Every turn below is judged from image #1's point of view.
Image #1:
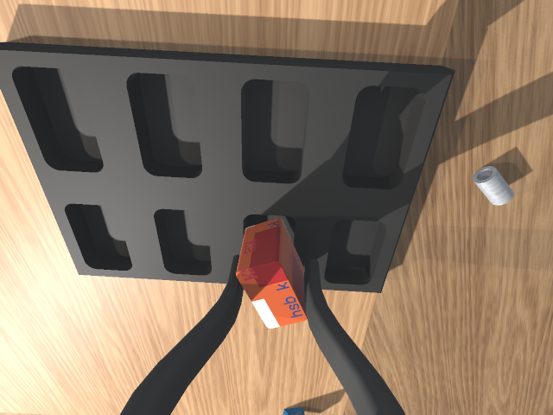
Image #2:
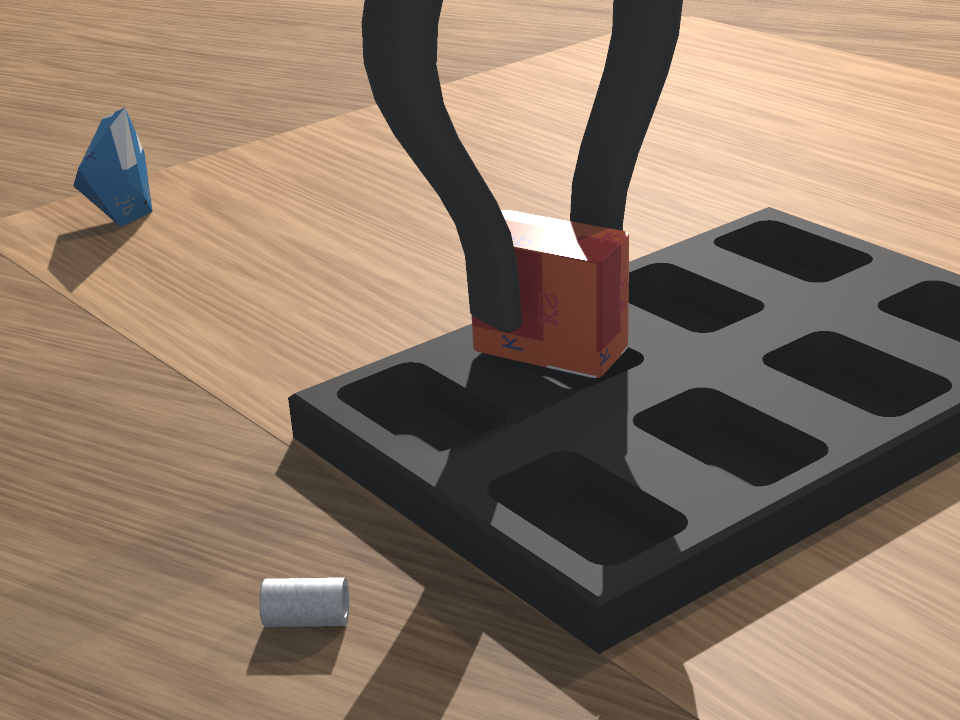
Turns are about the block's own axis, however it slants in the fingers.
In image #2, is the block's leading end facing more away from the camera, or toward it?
away

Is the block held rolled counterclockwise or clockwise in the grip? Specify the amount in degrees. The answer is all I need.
24° counterclockwise

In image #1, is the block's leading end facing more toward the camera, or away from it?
away
